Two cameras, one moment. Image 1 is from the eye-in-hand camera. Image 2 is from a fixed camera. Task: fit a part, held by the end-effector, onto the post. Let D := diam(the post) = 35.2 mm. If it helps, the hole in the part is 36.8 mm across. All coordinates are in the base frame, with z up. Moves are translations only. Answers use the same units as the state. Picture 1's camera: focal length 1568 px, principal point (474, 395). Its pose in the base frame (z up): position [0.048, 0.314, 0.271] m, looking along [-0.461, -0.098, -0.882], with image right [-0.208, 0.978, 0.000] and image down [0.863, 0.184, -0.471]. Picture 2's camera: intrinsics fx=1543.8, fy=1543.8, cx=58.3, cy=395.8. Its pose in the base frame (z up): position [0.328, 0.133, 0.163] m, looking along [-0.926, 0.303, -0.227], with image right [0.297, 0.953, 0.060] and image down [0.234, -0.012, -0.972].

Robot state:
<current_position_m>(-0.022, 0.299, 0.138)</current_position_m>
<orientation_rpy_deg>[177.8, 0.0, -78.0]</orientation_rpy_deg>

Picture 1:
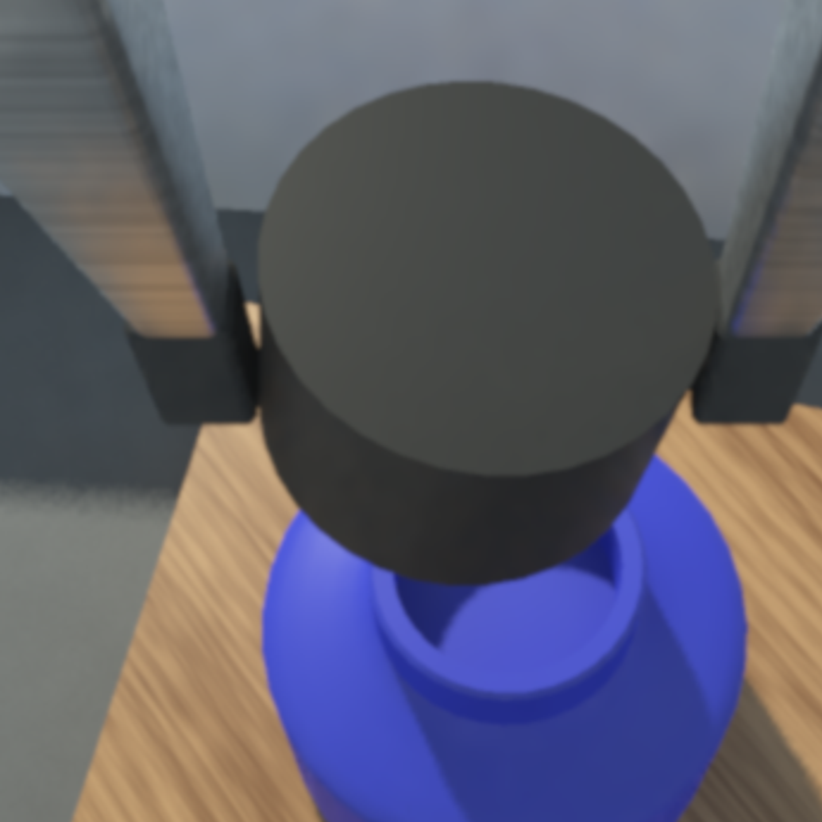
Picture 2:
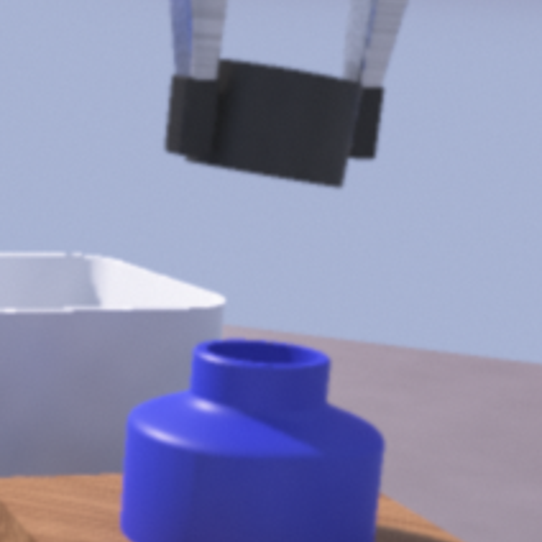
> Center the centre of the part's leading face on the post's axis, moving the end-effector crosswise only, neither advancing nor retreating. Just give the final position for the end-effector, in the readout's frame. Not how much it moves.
(-0.024, 0.304, 0.138)
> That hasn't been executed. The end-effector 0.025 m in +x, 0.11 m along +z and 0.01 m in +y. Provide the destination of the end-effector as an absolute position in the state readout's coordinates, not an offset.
(0.003, 0.309, 0.248)
